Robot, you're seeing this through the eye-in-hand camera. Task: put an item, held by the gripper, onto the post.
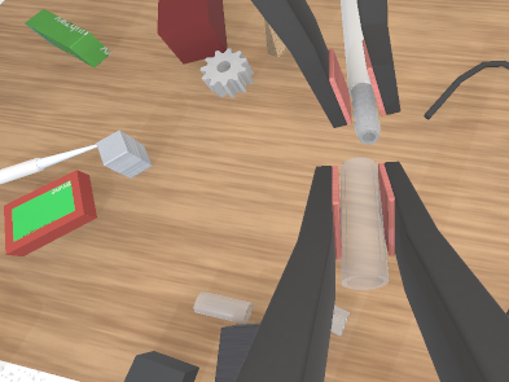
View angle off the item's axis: 56 deg
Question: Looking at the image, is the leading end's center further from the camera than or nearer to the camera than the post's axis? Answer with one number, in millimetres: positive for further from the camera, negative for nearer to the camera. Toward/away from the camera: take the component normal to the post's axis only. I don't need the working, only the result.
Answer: 7
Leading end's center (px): (359, 167)
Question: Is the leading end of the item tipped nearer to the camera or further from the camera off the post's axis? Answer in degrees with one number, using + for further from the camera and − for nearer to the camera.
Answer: -3
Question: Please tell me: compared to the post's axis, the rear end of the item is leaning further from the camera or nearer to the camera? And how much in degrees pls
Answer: Further, 3 deg
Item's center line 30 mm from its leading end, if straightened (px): (369, 273)
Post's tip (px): (368, 137)
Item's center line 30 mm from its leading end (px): (364, 276)
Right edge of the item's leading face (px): (377, 165)
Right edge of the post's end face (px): (379, 136)
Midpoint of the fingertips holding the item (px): (358, 188)
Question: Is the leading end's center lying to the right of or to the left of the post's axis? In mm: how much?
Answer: Left, 4 mm
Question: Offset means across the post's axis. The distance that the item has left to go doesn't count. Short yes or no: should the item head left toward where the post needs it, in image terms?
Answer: No
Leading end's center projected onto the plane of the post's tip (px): (357, 155)
